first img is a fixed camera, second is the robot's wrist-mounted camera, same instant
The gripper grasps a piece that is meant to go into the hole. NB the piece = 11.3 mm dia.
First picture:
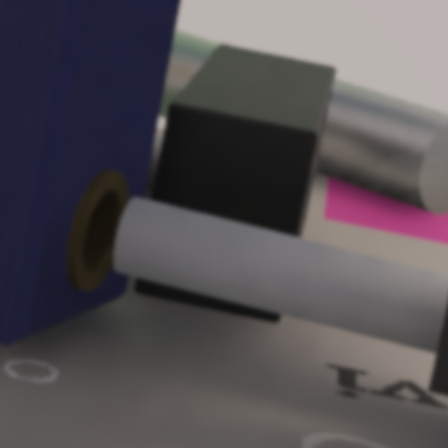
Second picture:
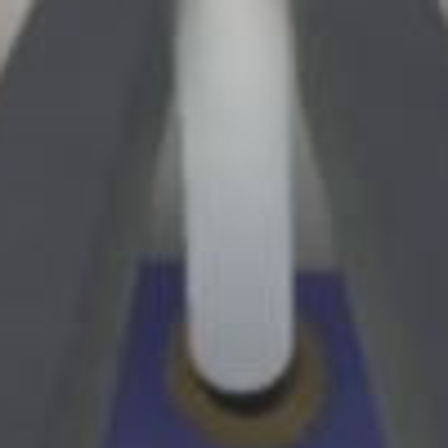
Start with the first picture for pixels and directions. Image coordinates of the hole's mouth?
x=102, y=231

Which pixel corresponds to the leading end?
x=126, y=234

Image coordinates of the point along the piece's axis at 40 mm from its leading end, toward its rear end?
x=389, y=300

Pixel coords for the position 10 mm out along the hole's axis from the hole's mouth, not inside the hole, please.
x=163, y=248

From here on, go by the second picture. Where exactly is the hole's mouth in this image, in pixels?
x=245, y=361

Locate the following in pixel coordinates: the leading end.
x=240, y=341

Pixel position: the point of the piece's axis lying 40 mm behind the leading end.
x=234, y=54

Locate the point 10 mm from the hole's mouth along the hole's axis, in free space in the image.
x=255, y=295

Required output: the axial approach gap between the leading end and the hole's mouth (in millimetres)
3.5 mm

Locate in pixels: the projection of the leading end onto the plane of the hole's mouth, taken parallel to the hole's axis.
x=237, y=363

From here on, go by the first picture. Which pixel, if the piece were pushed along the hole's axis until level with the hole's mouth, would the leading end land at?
x=105, y=228

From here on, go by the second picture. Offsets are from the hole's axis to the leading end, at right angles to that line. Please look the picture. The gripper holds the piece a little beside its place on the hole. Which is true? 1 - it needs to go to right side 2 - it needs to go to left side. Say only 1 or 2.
1

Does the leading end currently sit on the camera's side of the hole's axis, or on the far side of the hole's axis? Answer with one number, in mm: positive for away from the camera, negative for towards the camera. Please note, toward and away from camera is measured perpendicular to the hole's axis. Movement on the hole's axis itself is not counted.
-0.5

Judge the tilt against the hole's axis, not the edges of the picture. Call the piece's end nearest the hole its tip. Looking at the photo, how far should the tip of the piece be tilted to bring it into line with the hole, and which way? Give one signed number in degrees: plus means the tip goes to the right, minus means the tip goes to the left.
-7°

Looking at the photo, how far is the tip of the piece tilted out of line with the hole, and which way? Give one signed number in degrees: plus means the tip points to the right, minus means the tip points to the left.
7°
